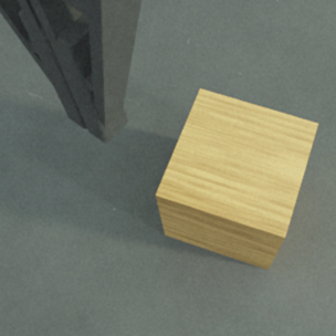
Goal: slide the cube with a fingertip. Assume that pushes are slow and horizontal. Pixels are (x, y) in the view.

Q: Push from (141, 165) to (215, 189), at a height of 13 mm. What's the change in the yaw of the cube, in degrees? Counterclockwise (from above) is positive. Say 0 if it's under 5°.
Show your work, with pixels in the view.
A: In the view, it goes mostly right.
The center of mass is at (235, 183). Projected to the push's height, it's at (234, 192).
The push's line passes through the center of mass.
Pushing right, through the center of mass, slides it with almost no turn.
Answer: 0
